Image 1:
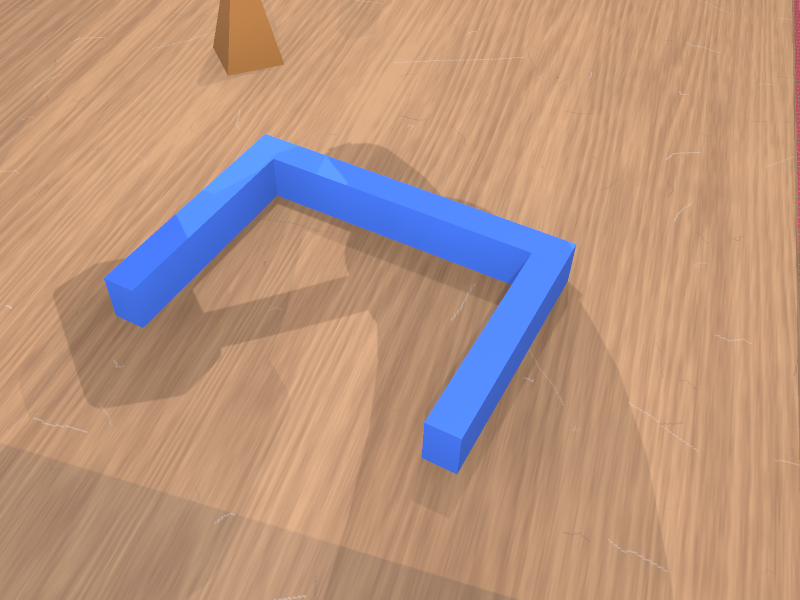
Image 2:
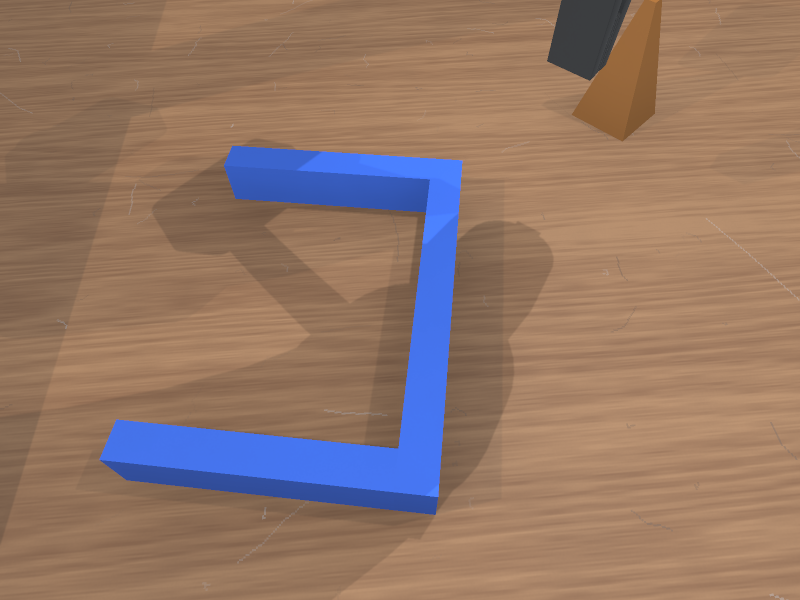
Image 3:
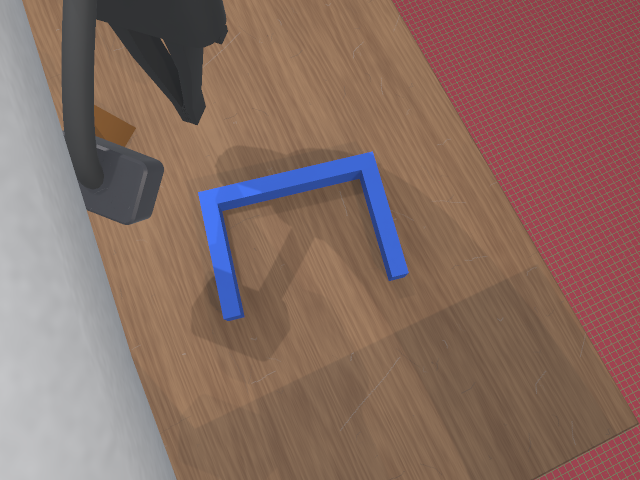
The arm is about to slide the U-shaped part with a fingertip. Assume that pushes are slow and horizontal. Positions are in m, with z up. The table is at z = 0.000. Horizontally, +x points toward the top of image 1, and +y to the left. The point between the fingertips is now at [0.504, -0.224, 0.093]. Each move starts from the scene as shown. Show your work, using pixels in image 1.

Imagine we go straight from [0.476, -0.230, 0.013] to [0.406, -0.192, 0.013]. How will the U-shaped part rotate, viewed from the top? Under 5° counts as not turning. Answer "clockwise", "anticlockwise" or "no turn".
Center of mass: [368, 254]
Path: [350, 156] to [262, 247]
Looking along the push, its line passes 0.044 m right of the center of mass.
Pushing on the right turns it counterclockwise.
Answer: anticlockwise

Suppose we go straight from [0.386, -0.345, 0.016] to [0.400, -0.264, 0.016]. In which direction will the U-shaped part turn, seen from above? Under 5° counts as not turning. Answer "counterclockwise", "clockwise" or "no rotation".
Center of mass: [368, 254]
Path: [602, 280] to [419, 255]
The line of the push goes through the center of mass.
That leaves almost no lever to turn it.
Answer: no rotation
